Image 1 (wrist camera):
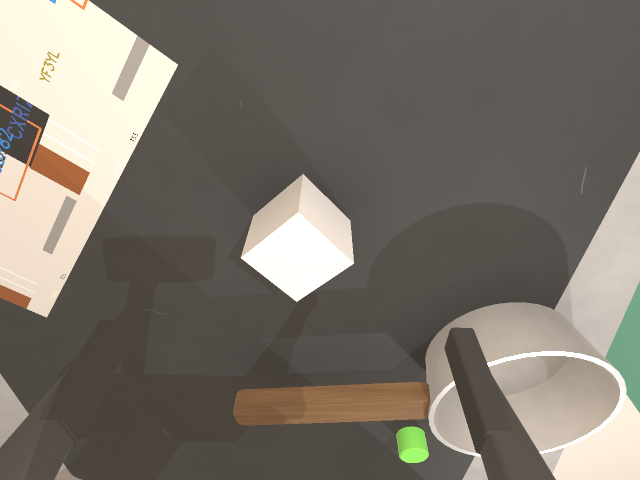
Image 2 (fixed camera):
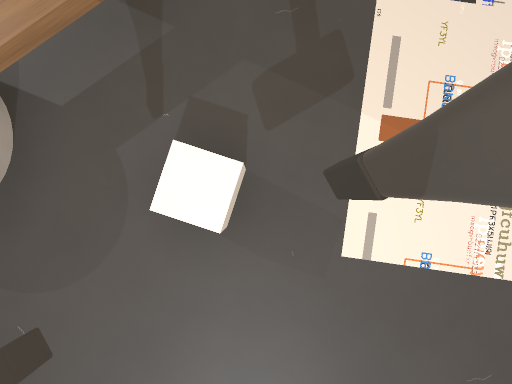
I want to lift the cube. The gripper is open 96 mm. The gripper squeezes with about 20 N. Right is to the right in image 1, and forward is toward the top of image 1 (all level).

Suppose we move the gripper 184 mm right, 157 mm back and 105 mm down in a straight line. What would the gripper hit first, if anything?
The pan
